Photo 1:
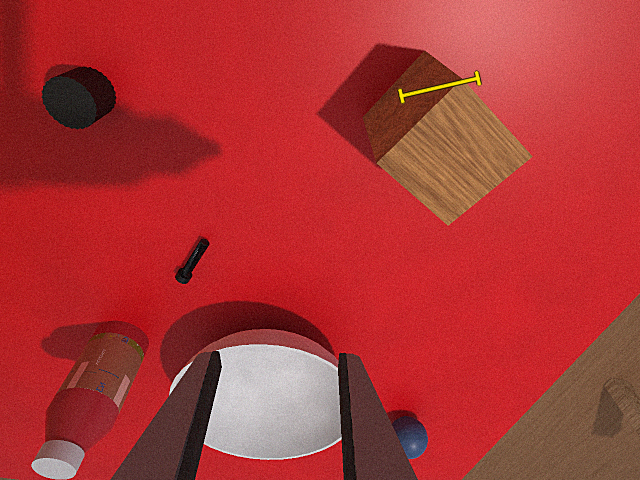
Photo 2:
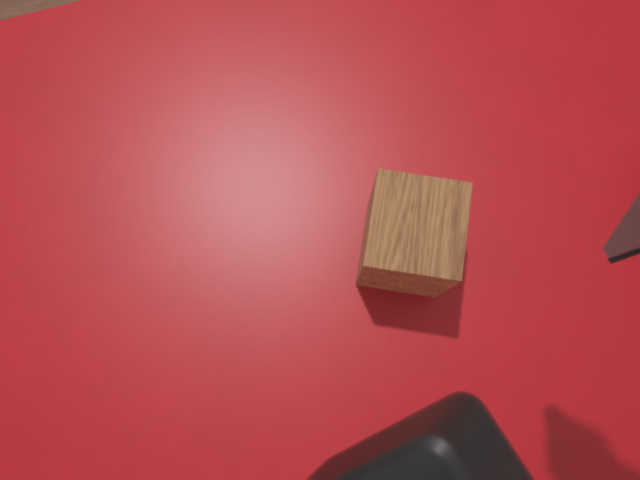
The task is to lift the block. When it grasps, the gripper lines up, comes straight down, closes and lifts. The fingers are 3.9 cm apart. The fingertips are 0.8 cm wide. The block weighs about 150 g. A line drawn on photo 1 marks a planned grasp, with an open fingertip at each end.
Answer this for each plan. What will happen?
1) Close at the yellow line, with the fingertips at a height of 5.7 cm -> It slips out as the fingers close.
